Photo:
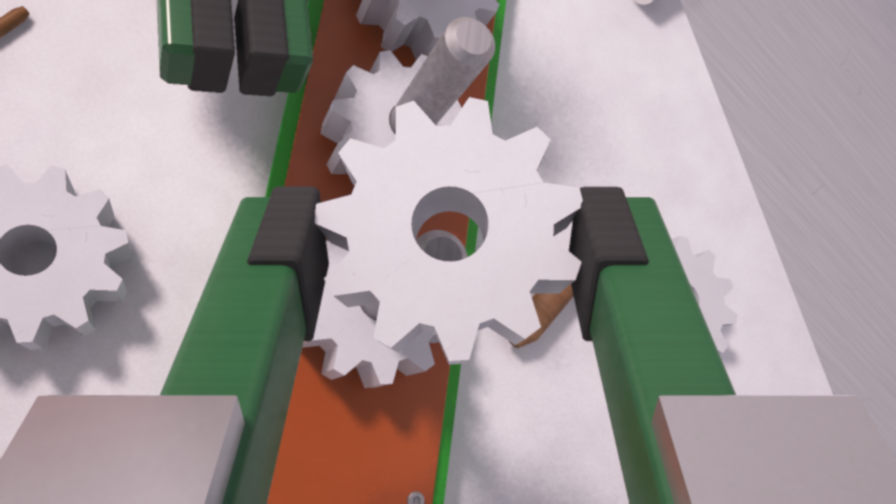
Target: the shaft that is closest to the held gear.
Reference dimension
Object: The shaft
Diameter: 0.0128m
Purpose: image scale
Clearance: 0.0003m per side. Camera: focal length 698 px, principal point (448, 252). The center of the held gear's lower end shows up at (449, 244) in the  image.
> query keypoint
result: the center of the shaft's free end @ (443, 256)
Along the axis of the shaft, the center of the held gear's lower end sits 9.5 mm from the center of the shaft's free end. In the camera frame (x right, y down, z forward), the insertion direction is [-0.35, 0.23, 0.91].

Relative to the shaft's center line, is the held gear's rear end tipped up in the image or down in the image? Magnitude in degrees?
3° down
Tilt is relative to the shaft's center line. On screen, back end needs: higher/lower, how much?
Higher, 3°
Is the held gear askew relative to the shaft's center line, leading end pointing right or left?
right
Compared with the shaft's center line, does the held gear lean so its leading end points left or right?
right
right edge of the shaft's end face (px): (462, 258)
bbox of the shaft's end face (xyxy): [423, 236, 462, 277]
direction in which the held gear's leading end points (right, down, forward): [0.00, 0.19, 0.98]
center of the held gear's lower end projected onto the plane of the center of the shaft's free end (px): (433, 255)
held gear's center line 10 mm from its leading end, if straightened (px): (468, 230)
